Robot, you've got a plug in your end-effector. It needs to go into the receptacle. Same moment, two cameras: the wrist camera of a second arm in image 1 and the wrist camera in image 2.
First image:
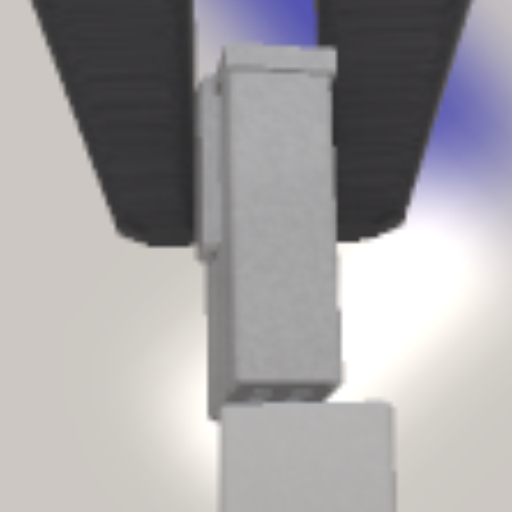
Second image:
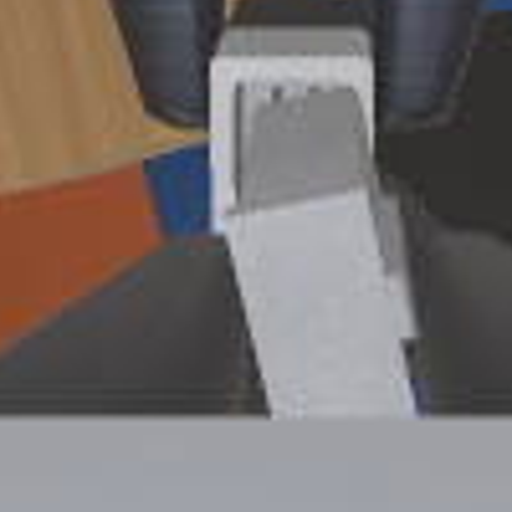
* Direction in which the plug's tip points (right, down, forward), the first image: [0.03, 0.97, -0.24]
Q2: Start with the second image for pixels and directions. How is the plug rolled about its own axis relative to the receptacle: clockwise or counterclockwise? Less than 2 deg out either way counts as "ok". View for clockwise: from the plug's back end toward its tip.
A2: Counterclockwise
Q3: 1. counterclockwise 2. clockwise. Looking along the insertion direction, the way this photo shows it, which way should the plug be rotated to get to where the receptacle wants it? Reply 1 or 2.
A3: 2
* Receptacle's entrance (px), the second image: (291, 176)
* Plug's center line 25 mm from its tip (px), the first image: (264, 119)
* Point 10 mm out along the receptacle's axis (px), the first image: (303, 302)
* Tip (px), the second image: (324, 182)
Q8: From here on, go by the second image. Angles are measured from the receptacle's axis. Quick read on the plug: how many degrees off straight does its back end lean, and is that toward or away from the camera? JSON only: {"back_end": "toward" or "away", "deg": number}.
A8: {"back_end": "away", "deg": 2}
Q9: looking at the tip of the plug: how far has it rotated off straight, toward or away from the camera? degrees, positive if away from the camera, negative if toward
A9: -2°
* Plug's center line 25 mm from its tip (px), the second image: (322, 307)
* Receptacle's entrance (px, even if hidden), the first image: (306, 422)
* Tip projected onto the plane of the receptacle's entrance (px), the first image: (273, 422)
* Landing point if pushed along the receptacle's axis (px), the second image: (324, 176)
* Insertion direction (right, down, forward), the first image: [0.02, 0.98, -0.20]
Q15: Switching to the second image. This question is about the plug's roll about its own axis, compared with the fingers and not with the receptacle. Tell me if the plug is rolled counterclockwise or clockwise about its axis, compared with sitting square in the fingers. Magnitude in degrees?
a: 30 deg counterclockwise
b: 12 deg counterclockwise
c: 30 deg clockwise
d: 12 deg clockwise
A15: b
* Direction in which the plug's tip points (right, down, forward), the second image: [0.01, -0.24, 0.97]
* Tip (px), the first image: (272, 404)
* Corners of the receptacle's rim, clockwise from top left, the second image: (232, 80), (349, 80), (349, 269), (235, 269)
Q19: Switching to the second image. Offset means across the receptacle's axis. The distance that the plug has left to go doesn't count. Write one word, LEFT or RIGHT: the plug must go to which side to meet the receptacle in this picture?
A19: LEFT
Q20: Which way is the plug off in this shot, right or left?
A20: It's off to the right.
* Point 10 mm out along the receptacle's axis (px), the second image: (286, 213)
